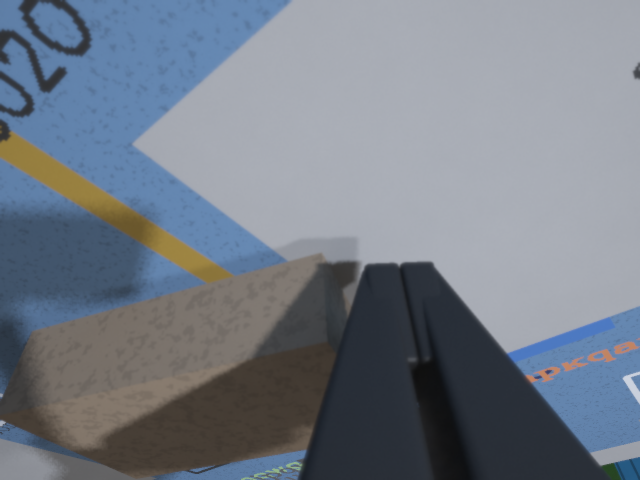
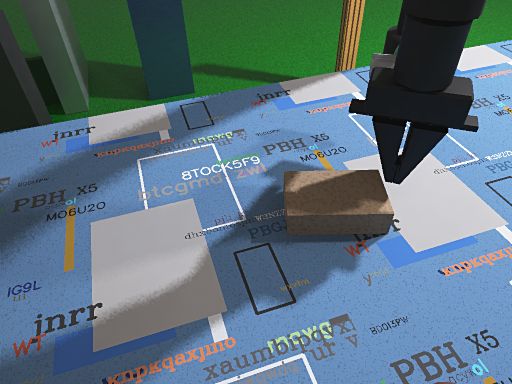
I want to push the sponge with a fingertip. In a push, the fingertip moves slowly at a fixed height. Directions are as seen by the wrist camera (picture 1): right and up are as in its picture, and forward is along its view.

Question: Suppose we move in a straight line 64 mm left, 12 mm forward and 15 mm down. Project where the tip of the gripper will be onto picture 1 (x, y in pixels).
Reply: [150, 338]

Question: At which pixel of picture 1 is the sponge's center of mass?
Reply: [214, 383]

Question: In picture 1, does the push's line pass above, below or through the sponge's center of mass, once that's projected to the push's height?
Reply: Above it

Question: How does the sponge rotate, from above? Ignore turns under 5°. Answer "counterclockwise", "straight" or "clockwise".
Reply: counterclockwise

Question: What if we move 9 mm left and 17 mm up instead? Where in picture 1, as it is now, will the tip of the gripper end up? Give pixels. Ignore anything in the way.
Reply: [356, 216]

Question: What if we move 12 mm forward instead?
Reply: [387, 282]

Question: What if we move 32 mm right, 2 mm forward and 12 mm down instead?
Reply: [521, 334]
